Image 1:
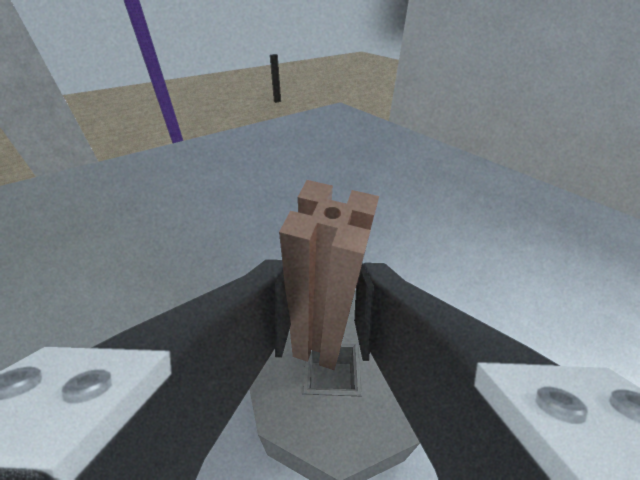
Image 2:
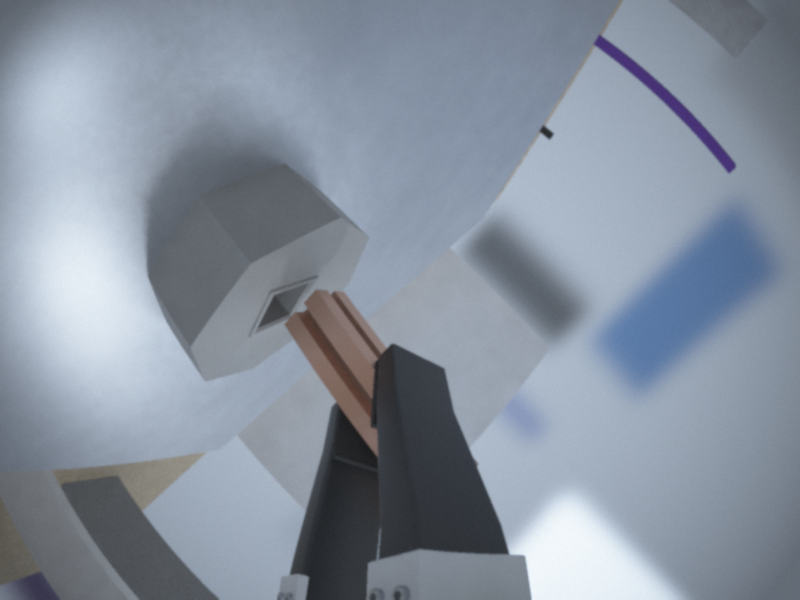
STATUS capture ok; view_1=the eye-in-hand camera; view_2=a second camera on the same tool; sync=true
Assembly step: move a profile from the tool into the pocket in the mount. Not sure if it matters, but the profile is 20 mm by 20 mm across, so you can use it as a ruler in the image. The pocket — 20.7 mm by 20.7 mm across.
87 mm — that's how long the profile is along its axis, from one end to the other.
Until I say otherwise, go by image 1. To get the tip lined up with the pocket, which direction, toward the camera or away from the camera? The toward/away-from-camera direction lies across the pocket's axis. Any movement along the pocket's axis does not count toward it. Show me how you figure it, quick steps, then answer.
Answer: Image 1: tip at (319, 342), pocket at (332, 365)
Image 2: tip at (314, 307), pocket at (284, 307)
Let g be the gap along the axis, d the offset away from image 1's camera, and s the offset to the right in image 1
s ≈ -6.6 mm
In image 1 it looks 9.2 mm out along the axis: 0.42 g + 0.9 d + 0.05 s = 9.2
In image 2 it looks 8.0 mm out along the axis: 0.94 g + 0.26 d + 0.24 s = 8.0
Solving: g = 8.3 mm, d = 6.7 mm
Answer: Toward

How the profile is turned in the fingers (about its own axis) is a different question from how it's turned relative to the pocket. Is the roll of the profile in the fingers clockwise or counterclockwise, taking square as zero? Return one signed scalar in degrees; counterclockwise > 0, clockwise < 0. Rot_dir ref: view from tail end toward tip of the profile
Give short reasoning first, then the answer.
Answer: Across its tip, its midline runs from (299, 336) to (340, 349)
Square in the fingers, that would run from (298, 341) to (340, 343)
So it's rolled about 15° clockwise
Answer: -15

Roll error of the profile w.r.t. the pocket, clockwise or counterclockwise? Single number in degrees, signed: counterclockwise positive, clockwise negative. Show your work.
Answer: Across its tip, its midline runs from (299, 336) to (340, 349)
Matched to the pocket, that would run from (298, 341) to (340, 344)
So it's rolled about 15° clockwise
Answer: -15

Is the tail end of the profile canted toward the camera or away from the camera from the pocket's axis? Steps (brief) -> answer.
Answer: Tip at (319, 342)
50 mm back along its center line: (324, 289)
If it were straight, that would be at (321, 272)
The difference has a component of 15.7 px toward the camera
At about 2.18 px/mm, that's 15.7 / 2.18 = 7.2 mm
Its tail end leans asin(7.2 / 50) = 8° that way, so its tip points away from the camera
Answer: Toward

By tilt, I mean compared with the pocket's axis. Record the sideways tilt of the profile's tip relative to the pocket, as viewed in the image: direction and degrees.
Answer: Left, 2°

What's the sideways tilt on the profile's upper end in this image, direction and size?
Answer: Right, 2°
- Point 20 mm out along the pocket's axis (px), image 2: (316, 344)
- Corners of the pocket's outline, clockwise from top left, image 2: (275, 296), (311, 283), (291, 316), (257, 331)
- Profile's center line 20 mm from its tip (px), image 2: (343, 347)
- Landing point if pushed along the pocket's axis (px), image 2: (301, 292)
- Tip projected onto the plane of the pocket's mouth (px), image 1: (319, 351)
